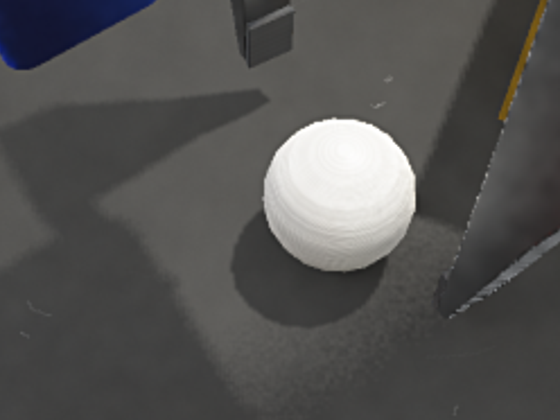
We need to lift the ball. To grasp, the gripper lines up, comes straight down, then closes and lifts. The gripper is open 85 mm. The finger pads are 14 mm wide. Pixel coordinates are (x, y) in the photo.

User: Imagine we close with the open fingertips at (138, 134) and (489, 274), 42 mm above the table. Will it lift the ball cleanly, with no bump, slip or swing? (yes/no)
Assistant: no
